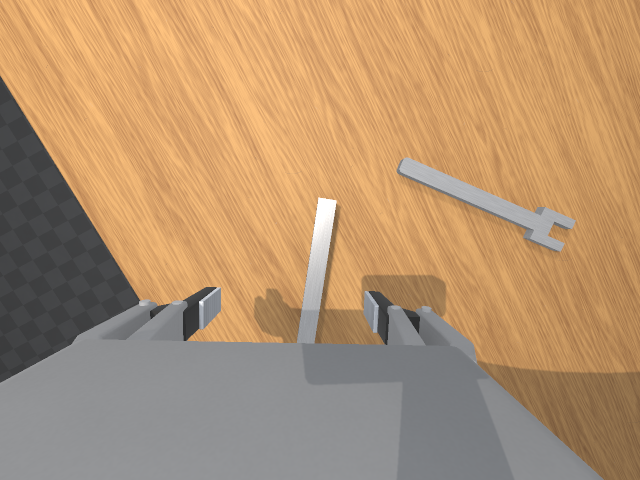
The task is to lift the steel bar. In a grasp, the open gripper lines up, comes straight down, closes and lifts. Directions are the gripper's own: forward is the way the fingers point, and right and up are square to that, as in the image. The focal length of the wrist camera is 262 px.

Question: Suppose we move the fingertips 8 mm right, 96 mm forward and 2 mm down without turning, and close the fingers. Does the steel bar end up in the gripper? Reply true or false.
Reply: true
